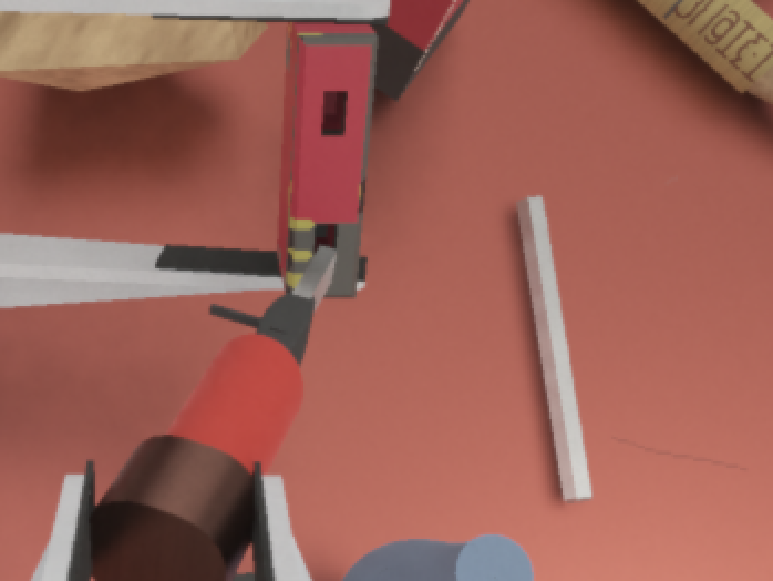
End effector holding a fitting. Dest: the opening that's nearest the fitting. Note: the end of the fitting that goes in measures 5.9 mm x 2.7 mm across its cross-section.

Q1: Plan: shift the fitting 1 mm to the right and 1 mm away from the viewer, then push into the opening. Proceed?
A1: No. That move goes the wrong way. Swing the fitting's rear end 22 degrees to the right, pivoting on its tip. Roll it 7 degrees anticlockwise, as seen from its rear end. Shift the fitting 1 mm to the right and 1 mm toward the viewer. Then push it straight in.
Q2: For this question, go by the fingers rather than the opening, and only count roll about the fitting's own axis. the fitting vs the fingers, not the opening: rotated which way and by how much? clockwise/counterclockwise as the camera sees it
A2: clockwise, 6°
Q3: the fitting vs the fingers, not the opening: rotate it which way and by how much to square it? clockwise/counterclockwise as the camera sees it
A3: counterclockwise, 6°
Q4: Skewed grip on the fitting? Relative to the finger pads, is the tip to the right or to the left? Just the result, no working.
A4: Right
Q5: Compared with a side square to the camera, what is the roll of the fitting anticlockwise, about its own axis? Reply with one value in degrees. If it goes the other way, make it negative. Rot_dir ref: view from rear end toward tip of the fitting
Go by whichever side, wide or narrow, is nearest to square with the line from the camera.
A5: +16
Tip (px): (326, 263)
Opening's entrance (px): (325, 244)
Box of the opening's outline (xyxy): [312, 224, 338, 265]
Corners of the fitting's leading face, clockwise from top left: (321, 244), (338, 249), (331, 282), (314, 277)
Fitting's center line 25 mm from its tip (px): (277, 348)
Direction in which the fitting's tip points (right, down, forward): [0.37, -0.57, 0.73]
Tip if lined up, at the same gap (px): (328, 256)
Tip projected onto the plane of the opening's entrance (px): (322, 251)
